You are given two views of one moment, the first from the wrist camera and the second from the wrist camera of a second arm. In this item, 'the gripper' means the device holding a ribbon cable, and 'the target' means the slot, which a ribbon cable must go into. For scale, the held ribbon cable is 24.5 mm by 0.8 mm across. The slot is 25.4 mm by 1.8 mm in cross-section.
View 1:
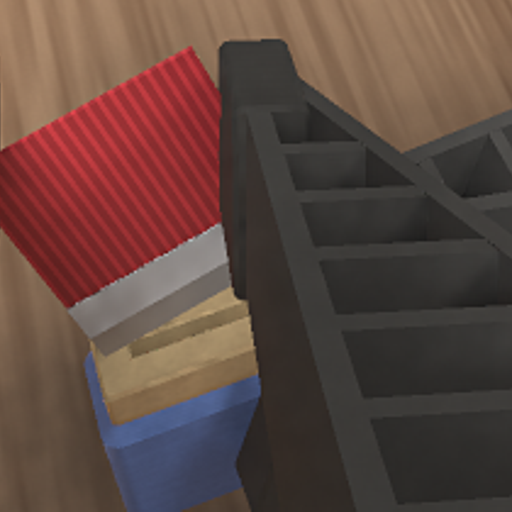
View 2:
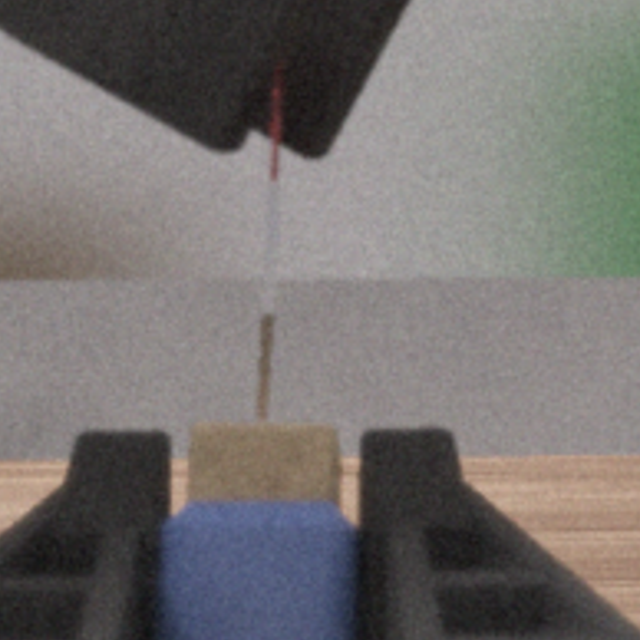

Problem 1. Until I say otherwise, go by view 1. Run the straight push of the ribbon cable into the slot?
Not yet. Swing the ribbon cable's tail end 12.2° right, pivoting on its leading end. Roll it 3.0° clockwise, as seen from its tail end. Shift the ribbon cable 0.33 cm right and 0.12 cm farther from the camera. Then push it straight in.
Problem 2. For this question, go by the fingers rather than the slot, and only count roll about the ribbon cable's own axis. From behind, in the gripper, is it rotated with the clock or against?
against
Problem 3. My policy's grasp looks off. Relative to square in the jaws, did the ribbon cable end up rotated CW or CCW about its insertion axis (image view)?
CCW
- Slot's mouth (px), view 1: (242, 308)
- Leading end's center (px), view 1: (206, 295)
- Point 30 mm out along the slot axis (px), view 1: (199, 130)
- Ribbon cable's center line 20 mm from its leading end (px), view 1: (135, 194)
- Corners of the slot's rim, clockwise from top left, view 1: (128, 342), (349, 261), (354, 275), (131, 356)
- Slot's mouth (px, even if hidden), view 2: (273, 444)
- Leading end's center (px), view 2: (264, 369)
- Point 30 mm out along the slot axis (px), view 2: (289, 44)
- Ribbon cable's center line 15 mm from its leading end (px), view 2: (273, 184)
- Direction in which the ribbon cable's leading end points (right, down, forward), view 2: [0.02, 0.85, -0.52]
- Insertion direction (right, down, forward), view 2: [0.00, 0.94, -0.33]
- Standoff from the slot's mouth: 0.57 cm
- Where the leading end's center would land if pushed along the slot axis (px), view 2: (261, 447)
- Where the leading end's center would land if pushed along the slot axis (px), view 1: (215, 327)
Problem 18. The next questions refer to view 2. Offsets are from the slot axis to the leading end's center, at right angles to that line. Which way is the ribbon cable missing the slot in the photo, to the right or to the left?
It's missing it to the left.
